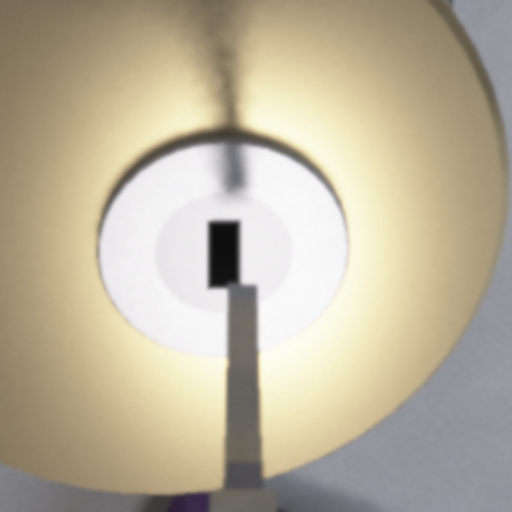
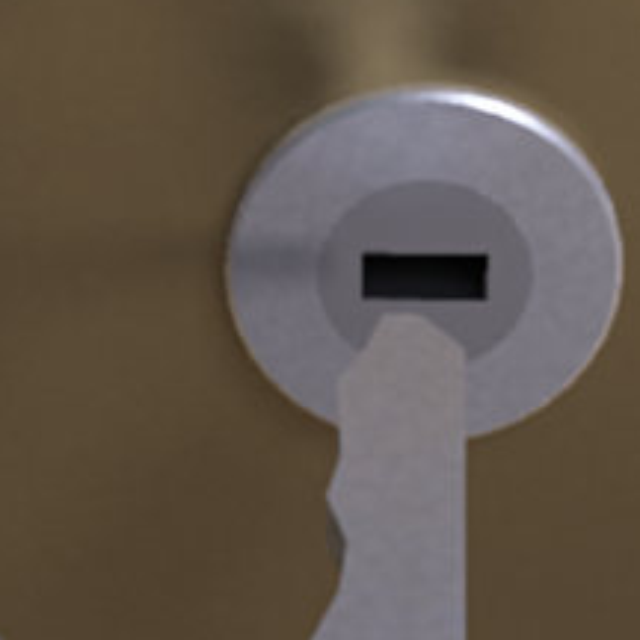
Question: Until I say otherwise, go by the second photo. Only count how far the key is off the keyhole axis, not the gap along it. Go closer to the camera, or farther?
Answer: Farther.

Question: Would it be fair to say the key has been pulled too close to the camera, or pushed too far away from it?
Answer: pulled

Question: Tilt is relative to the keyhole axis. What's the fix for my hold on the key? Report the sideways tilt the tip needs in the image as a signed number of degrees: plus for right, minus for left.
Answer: -3°

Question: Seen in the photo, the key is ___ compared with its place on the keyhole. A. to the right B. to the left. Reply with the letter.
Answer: B

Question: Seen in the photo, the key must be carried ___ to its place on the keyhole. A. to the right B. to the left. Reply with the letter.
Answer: A

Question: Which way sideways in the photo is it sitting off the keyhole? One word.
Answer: left
